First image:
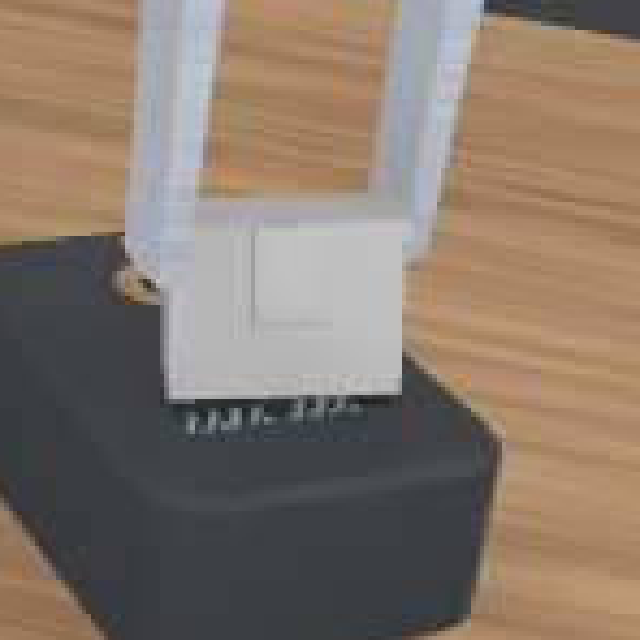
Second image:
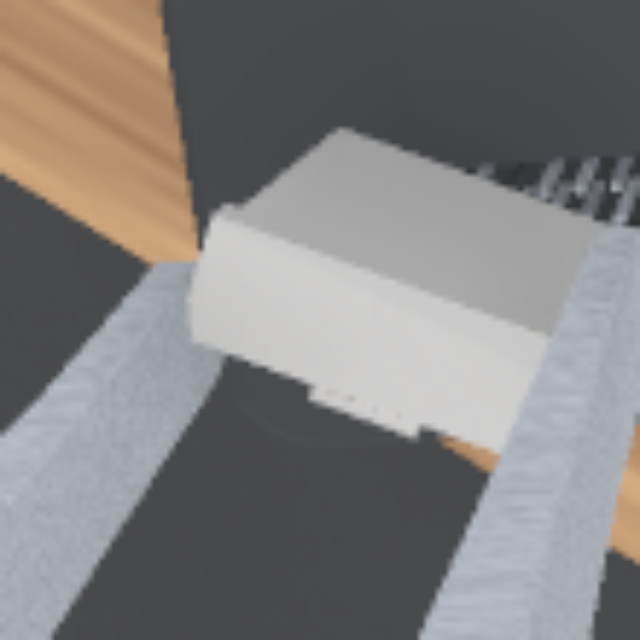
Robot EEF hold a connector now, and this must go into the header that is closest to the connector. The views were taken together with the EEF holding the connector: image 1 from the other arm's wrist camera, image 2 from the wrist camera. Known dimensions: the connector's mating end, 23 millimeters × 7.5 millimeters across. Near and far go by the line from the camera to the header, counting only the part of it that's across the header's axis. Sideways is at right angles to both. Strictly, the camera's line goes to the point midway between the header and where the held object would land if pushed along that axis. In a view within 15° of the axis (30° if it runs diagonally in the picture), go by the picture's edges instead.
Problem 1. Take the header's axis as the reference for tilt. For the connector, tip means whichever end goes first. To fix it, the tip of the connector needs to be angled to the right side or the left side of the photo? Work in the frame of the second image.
It needs to be angled to the left side.
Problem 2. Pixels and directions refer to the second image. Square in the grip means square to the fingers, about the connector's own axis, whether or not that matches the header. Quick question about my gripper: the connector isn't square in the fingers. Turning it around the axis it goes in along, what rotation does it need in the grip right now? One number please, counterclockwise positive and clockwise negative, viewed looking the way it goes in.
23.2°
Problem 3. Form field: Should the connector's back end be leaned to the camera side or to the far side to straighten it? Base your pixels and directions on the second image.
The back end should be leaned 2.9° to the far side.
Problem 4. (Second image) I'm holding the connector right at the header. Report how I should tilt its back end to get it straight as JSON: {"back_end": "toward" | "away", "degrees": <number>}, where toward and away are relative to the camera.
{"back_end": "away", "degrees": 2.9}
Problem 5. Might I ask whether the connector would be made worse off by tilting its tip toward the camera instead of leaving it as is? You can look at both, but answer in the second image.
No
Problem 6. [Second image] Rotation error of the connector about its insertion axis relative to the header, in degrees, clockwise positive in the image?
+22.9
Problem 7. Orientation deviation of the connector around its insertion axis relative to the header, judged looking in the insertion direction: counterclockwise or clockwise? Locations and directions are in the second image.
clockwise
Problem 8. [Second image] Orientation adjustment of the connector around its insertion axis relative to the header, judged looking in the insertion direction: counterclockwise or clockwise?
counterclockwise
